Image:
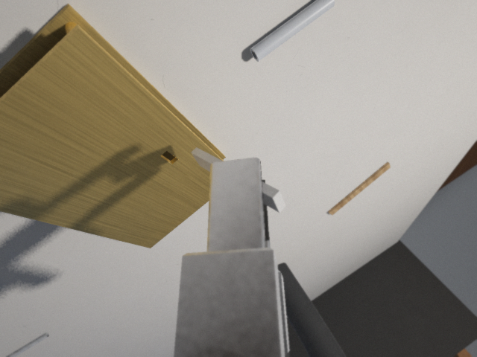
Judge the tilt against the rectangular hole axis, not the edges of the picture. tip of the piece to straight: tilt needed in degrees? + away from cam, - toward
-14.3°

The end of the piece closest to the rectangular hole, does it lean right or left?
It leans left.

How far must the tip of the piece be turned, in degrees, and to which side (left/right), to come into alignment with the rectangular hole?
16.8 degrees, right

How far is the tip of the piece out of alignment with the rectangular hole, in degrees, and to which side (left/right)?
16.8 degrees, left

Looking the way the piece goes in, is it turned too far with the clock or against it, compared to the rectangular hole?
With it

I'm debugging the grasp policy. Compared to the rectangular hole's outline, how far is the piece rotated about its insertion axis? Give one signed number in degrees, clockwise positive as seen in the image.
13.8°

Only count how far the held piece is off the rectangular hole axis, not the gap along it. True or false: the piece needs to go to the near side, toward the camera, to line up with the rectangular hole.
False

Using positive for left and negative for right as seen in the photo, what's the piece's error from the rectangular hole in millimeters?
-12.7 mm
